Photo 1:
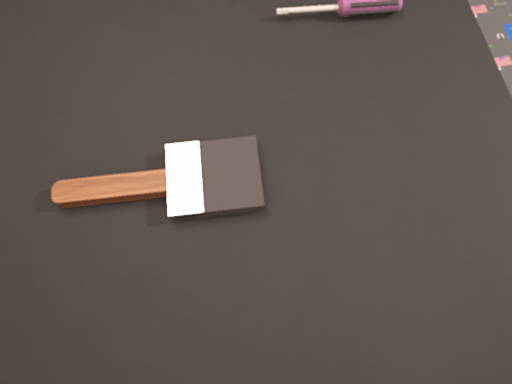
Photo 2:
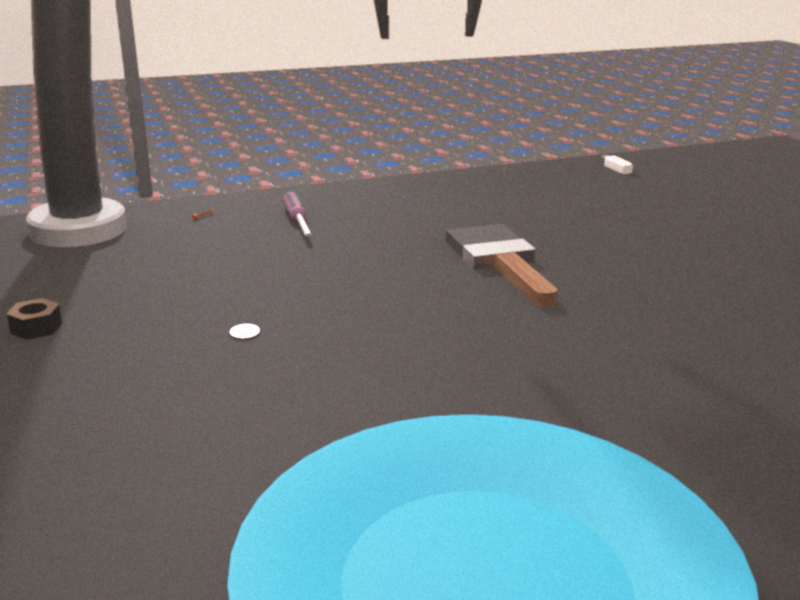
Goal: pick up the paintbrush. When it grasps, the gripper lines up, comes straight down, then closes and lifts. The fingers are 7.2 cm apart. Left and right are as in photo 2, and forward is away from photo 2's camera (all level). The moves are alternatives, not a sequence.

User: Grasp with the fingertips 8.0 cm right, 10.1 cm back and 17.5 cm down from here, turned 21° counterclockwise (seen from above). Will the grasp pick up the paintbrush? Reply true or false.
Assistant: true

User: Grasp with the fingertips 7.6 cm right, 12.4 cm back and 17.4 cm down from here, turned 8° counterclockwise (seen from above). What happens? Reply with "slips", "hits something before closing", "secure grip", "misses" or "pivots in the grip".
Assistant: secure grip

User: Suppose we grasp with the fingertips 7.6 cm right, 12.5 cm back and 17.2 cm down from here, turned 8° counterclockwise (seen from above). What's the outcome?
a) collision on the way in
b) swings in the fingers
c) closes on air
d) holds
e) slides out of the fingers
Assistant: d

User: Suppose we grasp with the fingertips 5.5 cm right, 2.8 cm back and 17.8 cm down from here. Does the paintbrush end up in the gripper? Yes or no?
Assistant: No

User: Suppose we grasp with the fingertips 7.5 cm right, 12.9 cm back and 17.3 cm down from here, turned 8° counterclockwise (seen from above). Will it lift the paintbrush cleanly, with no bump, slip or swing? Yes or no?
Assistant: Yes

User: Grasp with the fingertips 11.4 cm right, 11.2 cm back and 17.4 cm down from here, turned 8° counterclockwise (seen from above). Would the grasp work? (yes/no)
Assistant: no

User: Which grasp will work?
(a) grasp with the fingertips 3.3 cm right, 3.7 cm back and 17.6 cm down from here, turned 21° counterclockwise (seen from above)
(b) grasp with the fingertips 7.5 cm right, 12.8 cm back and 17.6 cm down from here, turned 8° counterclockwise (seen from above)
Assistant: (b)

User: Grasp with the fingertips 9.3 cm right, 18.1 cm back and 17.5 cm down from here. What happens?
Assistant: It's held firmly, and lifts cleanly.
